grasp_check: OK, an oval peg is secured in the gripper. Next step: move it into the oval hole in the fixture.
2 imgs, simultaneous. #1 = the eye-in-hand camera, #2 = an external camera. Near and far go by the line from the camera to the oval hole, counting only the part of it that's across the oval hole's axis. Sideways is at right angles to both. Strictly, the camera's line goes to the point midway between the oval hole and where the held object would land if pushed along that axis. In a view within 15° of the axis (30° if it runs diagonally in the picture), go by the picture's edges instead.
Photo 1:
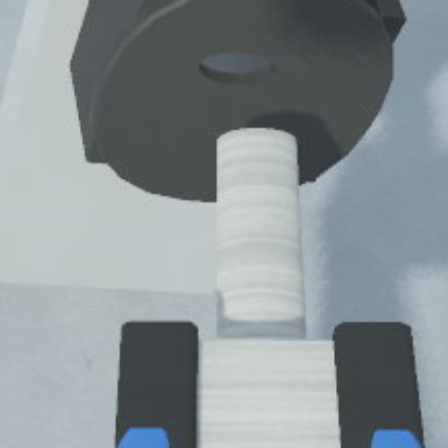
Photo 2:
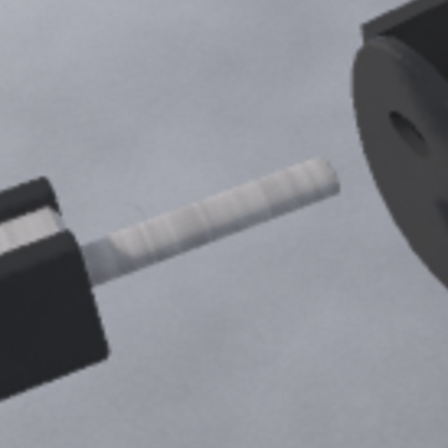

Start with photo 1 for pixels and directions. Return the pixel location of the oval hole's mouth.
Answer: [238, 69]
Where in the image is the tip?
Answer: [256, 140]
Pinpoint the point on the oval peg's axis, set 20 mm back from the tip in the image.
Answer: [260, 291]
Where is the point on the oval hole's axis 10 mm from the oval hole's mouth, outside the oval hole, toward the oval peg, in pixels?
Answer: [256, 136]
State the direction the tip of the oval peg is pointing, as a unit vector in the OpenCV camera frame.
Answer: [0.03, -0.81, 0.58]
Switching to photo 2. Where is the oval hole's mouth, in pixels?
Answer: [409, 134]
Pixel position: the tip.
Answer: [330, 174]
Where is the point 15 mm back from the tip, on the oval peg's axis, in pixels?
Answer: [203, 222]
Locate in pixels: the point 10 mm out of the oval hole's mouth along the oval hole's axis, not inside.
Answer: [335, 173]
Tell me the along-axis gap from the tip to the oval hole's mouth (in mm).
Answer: 10.5
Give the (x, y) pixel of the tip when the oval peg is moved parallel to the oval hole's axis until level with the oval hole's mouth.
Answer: [409, 133]
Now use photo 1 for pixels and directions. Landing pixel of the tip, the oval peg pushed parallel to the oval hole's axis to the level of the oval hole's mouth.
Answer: [236, 68]
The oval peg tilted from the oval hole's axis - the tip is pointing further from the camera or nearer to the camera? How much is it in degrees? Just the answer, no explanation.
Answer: 5° further
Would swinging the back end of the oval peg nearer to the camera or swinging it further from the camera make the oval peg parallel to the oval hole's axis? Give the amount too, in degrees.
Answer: 5° further
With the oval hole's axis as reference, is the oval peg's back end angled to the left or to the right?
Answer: Left
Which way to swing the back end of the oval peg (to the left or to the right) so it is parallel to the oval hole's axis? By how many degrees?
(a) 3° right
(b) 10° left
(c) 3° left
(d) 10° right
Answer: d
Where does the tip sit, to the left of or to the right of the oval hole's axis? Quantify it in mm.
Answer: 0.1 mm left
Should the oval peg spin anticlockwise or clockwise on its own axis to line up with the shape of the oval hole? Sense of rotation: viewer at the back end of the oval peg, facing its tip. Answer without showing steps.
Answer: Clockwise
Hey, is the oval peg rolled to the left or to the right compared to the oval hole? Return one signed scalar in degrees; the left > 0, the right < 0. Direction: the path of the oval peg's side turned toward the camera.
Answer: 18
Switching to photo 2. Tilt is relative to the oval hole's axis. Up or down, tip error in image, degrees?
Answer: Down 7°
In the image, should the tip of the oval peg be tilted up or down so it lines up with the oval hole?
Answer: up
